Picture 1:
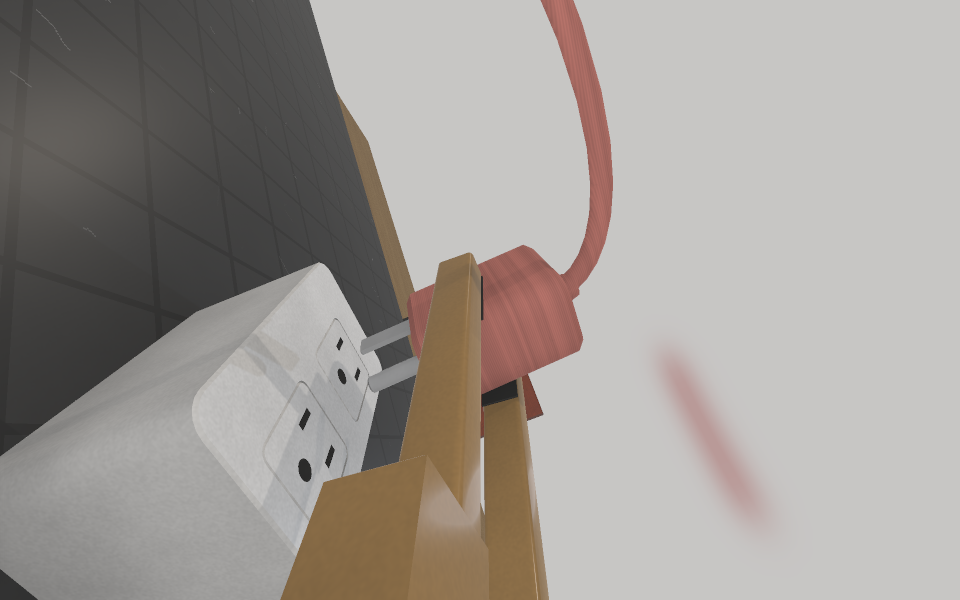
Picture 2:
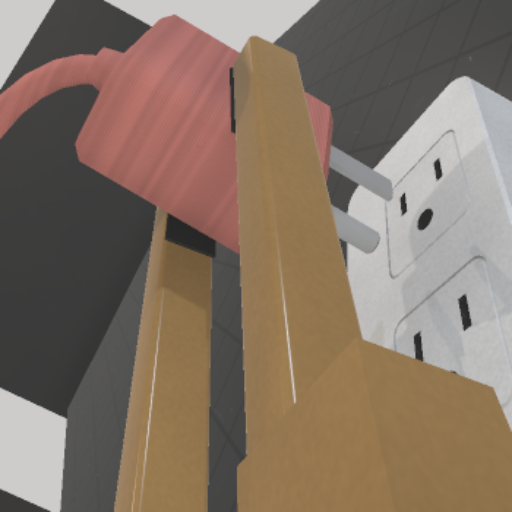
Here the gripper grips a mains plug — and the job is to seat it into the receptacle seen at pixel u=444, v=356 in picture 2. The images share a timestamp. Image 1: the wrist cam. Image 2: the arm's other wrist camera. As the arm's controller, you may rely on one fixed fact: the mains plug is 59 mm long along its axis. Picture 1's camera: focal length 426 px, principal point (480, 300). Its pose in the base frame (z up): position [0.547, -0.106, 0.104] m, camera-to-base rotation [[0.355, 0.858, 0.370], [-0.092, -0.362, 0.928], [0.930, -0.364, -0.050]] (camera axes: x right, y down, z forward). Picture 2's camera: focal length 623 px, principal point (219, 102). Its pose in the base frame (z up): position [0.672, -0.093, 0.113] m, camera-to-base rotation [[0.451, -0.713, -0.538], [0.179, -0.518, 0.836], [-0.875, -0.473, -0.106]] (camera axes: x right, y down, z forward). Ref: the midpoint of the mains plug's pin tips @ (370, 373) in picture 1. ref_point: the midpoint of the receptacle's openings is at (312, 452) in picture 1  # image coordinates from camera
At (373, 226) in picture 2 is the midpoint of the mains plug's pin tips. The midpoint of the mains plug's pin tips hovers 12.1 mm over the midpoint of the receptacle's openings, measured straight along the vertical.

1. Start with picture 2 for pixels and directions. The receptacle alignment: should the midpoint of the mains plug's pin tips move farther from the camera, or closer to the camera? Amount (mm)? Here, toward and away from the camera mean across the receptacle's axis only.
Closer, 20.5 mm

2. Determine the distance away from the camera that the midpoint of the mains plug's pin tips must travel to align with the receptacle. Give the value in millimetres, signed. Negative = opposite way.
-20.5

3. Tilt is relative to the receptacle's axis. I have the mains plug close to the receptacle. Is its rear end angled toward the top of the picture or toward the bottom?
Top

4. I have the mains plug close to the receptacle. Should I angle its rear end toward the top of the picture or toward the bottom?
Bottom

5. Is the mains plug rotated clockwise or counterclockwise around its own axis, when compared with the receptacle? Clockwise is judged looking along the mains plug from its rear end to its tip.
Counterclockwise

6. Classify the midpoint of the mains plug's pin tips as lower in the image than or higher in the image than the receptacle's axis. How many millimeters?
Higher, 14.9 mm

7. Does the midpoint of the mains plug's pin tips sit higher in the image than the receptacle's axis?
Yes

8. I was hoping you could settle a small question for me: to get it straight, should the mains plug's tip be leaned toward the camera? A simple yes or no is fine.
No

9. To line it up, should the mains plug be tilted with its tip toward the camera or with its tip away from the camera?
Tilt it 4° with its tip away from the camera.
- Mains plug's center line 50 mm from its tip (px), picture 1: (526, 304)
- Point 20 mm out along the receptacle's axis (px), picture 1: (388, 422)
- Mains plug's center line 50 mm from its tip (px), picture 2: (161, 101)
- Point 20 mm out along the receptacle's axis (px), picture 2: (343, 304)
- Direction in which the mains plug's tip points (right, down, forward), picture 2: [0.86, 0.51, 0.03]
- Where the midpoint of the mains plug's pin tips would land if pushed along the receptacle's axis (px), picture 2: (424, 253)
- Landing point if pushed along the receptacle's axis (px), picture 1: (333, 388)

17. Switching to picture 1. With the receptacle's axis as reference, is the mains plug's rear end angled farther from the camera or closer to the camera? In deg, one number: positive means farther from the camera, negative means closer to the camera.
4

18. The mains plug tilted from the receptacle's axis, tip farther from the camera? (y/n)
No

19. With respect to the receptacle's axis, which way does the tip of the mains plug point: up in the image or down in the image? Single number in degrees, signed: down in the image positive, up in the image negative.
3
